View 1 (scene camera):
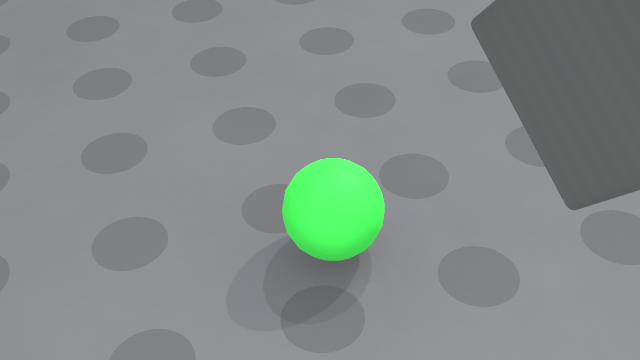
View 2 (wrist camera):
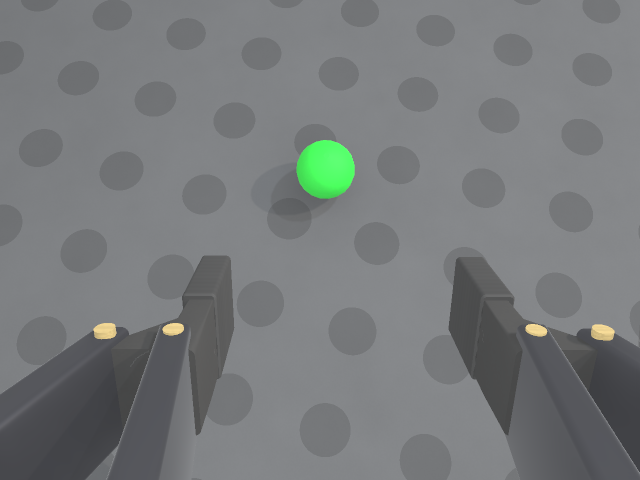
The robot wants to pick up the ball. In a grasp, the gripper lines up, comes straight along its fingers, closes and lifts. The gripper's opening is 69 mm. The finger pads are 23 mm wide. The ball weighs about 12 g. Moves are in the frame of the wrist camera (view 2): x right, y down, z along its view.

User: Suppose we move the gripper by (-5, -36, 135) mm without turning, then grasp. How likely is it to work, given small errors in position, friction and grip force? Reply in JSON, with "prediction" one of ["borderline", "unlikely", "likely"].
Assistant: {"prediction": "unlikely"}

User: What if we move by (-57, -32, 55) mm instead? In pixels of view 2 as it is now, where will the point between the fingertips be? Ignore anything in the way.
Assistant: (200, 204)

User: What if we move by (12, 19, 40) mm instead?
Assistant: (368, 333)

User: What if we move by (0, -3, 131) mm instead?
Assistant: (332, 264)

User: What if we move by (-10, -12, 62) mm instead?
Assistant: (314, 252)
